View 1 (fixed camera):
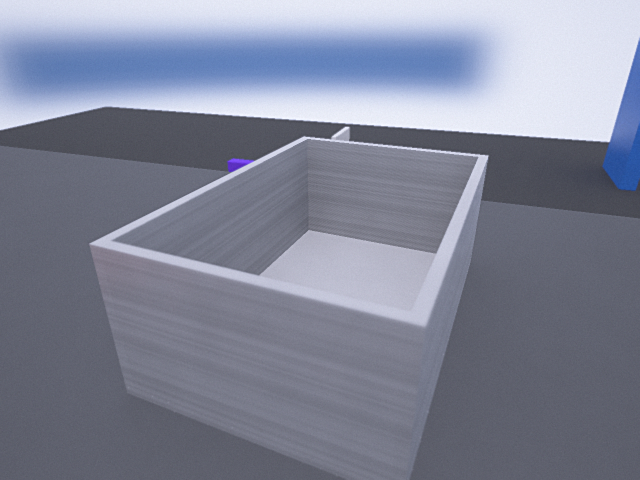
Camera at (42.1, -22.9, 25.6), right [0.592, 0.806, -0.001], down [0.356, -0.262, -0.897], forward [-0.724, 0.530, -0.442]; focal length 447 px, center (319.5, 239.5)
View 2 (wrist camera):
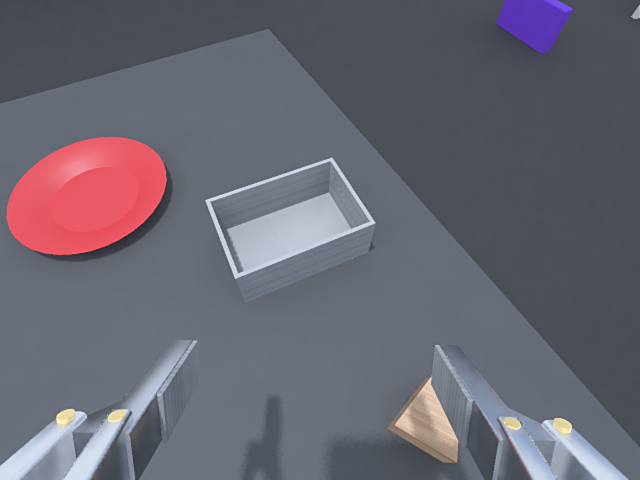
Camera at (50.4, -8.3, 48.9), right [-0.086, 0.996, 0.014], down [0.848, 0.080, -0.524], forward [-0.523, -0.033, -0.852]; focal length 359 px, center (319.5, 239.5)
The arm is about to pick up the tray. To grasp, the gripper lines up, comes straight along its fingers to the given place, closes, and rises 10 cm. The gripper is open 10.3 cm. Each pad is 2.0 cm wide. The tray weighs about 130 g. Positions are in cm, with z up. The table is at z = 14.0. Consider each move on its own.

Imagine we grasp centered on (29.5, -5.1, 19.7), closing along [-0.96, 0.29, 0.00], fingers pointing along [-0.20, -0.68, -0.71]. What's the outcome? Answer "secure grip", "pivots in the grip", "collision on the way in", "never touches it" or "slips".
slips

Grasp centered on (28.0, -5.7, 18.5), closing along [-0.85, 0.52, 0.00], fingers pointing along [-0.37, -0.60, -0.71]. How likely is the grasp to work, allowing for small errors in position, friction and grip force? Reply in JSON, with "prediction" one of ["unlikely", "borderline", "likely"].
{"prediction": "unlikely"}

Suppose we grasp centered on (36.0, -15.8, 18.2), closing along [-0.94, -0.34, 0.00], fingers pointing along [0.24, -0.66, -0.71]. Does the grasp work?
Yes.

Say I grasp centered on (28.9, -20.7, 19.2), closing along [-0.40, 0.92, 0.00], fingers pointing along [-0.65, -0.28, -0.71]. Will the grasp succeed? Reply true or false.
true

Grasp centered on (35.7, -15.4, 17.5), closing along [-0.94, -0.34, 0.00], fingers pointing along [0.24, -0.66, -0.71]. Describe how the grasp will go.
It's held firmly, and lifts cleanly.

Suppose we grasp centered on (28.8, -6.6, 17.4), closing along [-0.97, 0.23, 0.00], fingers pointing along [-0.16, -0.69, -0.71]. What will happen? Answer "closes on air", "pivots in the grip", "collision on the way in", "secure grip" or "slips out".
slips out

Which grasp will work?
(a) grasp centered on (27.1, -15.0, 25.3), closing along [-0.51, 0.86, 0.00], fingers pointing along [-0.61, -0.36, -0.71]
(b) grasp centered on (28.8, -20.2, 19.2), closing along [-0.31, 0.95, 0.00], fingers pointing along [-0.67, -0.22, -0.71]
(b)

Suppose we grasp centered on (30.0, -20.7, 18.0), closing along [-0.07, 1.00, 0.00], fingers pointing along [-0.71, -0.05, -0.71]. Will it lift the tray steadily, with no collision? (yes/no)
yes

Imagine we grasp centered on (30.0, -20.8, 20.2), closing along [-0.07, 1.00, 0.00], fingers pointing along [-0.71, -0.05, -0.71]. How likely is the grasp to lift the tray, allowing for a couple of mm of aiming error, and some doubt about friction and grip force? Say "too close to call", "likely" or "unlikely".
too close to call

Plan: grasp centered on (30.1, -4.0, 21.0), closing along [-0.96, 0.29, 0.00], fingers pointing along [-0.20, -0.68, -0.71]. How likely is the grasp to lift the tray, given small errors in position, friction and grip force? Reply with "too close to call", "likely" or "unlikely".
unlikely

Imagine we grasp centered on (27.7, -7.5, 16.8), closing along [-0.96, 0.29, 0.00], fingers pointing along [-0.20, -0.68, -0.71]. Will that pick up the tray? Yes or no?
No
